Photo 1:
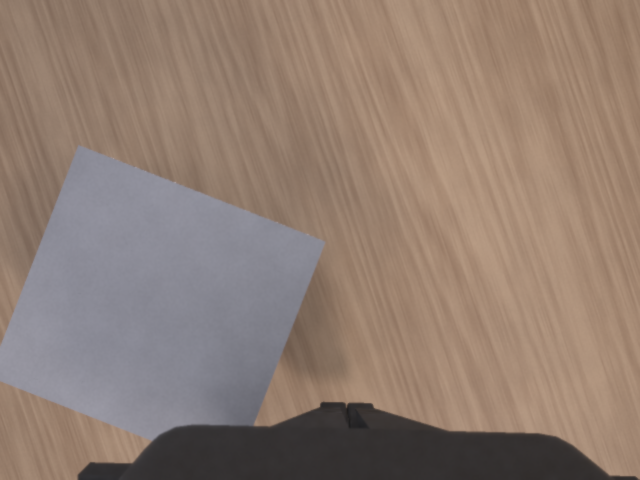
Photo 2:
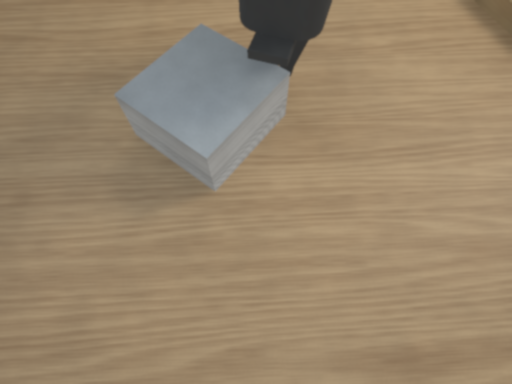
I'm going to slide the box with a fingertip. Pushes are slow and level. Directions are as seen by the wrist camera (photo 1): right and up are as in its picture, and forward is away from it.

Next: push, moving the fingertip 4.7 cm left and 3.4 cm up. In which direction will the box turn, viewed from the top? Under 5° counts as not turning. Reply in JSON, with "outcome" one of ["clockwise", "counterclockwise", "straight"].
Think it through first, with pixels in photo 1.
The push goes from [346, 412] to [211, 313].
In photo 1, it goes mostly left.
The center of mass is at [179, 299]. Projected to the push's height, it's at [186, 296].
The push's line passes through the center of mass.
Pushing left, through the center of mass, slides it with almost no turn.
Answer: {"outcome": "straight"}

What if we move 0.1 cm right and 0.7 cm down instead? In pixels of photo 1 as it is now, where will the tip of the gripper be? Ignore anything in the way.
[350, 433]
